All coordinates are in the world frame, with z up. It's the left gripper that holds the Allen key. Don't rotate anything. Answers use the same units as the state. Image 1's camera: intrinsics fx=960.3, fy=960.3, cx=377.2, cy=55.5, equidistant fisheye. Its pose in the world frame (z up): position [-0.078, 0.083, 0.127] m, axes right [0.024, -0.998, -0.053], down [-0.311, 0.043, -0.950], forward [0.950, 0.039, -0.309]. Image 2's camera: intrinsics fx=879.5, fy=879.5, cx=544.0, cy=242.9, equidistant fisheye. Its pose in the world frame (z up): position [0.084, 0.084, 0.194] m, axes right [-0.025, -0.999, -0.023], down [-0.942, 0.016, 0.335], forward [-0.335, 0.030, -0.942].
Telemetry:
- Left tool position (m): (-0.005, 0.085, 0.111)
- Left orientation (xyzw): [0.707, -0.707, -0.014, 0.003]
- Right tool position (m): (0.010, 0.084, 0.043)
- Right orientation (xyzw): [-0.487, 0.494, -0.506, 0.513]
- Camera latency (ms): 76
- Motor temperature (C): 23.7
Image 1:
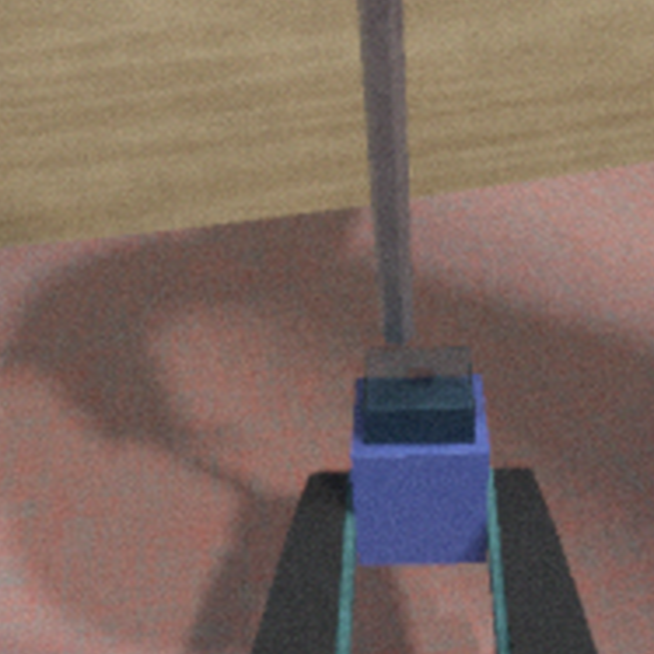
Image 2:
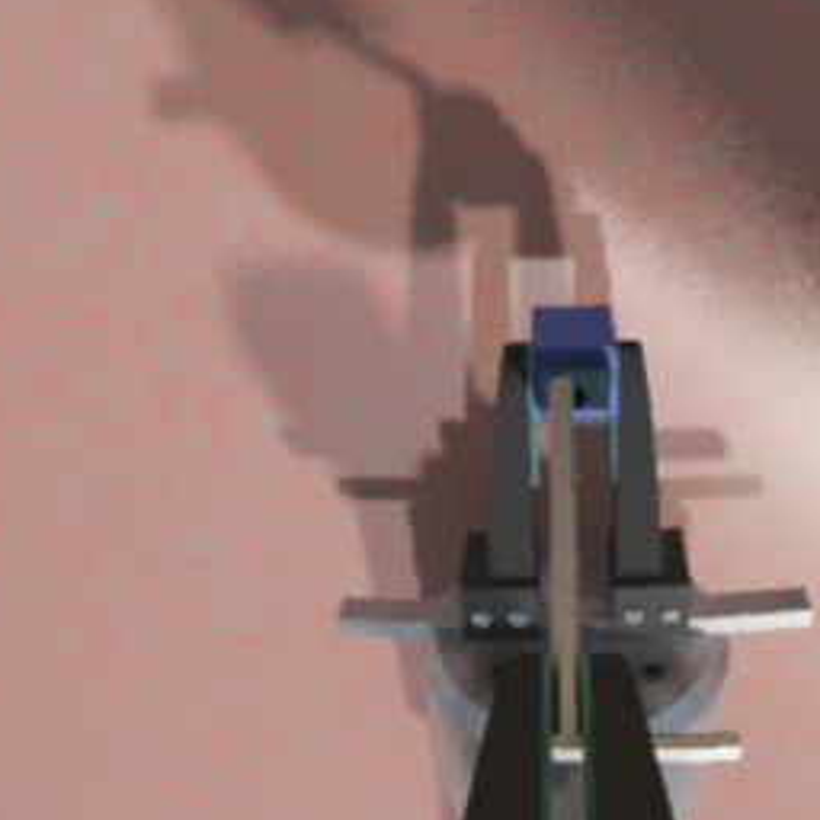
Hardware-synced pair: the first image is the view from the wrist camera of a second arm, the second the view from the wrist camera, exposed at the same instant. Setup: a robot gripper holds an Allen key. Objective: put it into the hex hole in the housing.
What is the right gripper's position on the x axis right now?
0.010
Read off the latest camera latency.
76 ms
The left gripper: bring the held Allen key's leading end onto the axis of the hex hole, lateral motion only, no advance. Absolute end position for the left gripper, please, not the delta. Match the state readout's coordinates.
(-0.010, 0.083, 0.111)
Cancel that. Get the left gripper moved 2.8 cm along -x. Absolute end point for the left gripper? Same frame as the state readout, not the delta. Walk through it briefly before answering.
Now at (-0.005, 0.085, 0.111)
Move by (-0.028, 0.000, 0.000)
x: -0.005 - 0.028 = -0.033
y: 0.085 + 0.000 = 0.085
z: 0.111 + 0.000 = 0.111
Answer: (-0.033, 0.085, 0.111)
